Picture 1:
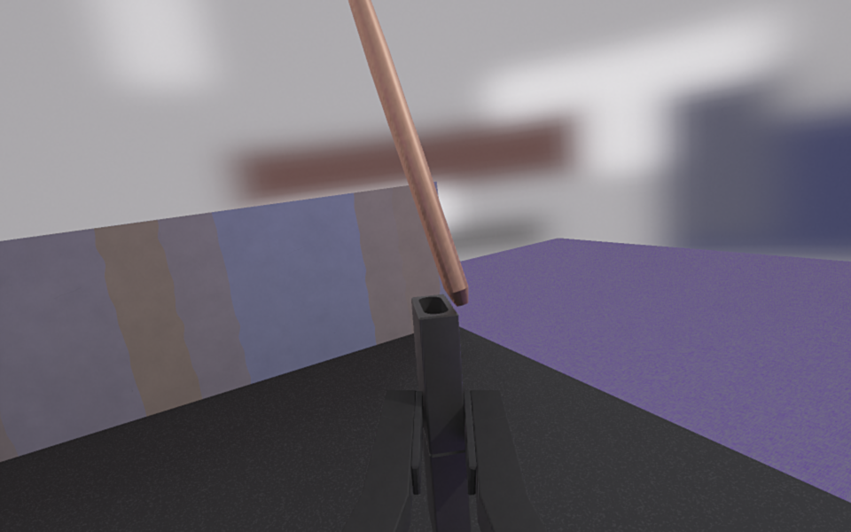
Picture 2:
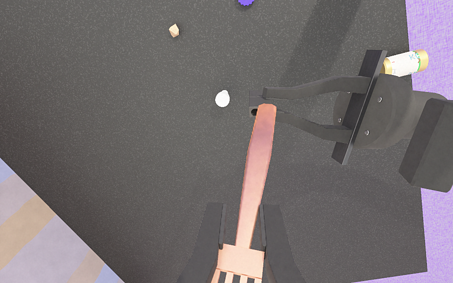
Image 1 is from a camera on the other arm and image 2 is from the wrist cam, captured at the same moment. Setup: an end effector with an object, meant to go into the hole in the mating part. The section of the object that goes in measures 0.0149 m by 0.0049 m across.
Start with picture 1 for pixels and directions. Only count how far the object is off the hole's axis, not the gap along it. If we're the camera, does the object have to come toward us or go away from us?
away from us
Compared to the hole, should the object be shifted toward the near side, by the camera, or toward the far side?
Toward the far side, 5 mm.
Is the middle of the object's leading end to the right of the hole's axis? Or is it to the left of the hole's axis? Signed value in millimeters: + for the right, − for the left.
7
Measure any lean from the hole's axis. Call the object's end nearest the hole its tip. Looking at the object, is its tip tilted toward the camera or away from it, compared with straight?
toward
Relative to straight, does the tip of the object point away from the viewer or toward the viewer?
toward
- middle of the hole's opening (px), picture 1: (432, 304)
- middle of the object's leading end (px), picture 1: (460, 302)
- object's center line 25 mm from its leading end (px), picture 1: (427, 205)
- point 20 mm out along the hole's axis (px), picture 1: (427, 227)
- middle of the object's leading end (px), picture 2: (267, 105)
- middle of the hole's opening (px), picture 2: (260, 112)
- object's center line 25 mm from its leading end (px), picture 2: (264, 121)
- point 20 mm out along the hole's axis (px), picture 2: (261, 119)
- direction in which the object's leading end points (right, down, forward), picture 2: [0.23, -0.61, 0.76]
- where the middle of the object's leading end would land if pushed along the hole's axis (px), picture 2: (267, 104)
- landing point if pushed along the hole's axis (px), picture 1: (460, 308)
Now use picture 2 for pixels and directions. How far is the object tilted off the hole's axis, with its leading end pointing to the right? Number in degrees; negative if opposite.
11
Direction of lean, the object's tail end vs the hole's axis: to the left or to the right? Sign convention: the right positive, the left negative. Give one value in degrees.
-11
